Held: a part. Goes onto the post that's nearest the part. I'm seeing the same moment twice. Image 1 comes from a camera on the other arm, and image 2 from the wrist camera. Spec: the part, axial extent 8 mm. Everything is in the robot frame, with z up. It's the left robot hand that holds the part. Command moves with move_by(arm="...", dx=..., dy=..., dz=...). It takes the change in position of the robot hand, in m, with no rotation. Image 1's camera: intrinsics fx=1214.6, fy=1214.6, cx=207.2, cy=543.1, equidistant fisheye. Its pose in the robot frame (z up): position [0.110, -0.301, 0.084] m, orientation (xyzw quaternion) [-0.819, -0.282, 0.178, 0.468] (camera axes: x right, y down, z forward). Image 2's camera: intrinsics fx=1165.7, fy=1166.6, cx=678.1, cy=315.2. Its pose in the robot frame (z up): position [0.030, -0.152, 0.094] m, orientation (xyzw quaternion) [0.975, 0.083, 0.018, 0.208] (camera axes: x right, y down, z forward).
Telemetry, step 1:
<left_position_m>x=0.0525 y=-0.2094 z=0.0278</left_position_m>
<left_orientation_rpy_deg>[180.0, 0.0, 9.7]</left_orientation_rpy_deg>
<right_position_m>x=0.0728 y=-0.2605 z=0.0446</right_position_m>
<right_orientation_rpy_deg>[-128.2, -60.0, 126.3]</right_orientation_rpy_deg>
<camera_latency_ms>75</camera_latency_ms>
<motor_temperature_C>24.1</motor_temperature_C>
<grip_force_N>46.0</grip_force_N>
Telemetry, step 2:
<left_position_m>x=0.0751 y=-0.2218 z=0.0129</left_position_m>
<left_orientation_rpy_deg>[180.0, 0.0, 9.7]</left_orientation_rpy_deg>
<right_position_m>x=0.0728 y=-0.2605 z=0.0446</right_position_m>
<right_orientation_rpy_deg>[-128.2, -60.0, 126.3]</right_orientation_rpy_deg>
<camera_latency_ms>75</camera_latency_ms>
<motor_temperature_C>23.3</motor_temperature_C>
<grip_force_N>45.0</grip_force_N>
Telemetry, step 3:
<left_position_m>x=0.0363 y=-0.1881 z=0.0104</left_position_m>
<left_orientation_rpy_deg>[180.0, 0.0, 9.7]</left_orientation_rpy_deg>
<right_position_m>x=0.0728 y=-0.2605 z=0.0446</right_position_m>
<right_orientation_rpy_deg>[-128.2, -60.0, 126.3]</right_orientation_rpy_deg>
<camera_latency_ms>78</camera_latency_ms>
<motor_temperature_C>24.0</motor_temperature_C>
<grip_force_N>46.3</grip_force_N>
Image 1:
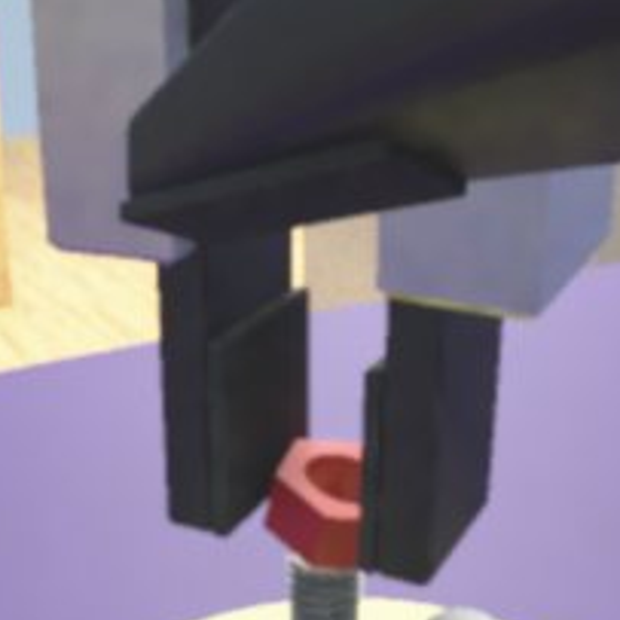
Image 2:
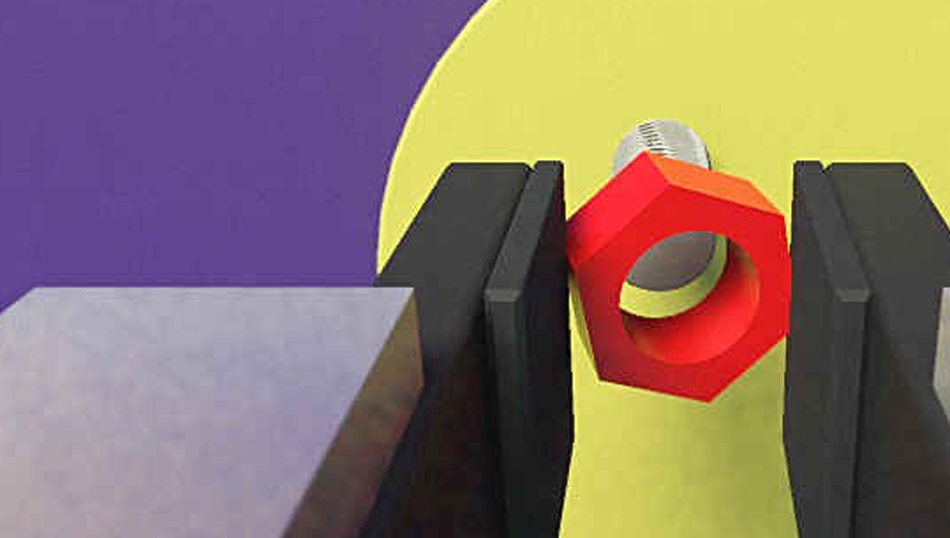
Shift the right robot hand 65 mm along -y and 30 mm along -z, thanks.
move_by(arm="right", dx=0.0000, dy=-0.0650, dz=-0.0300)
